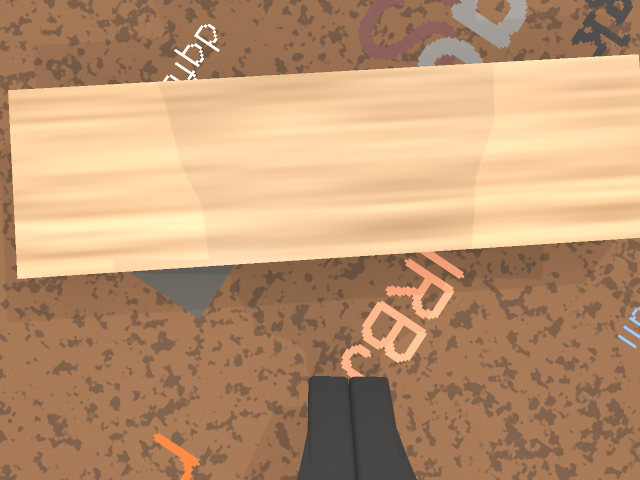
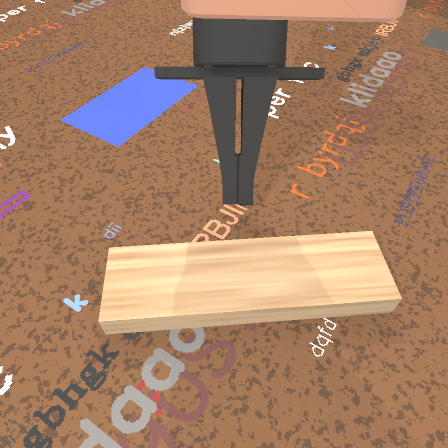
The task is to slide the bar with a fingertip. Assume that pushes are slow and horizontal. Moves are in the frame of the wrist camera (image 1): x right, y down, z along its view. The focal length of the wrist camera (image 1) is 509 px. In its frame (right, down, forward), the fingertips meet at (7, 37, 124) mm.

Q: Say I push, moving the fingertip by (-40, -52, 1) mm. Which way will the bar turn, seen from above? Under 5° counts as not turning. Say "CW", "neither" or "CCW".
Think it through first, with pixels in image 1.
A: The push goes from (347, 393) to (182, 181).
In image 1, it goes mostly up.
The center of mass is at (332, 169).
The push's line passes left of the center of mass.
Pushing up, left of the center of mass, turns it clockwise.
Answer: CW

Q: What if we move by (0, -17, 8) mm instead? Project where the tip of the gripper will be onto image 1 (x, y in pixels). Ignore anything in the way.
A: (345, 319)

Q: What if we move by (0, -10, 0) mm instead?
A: (347, 352)
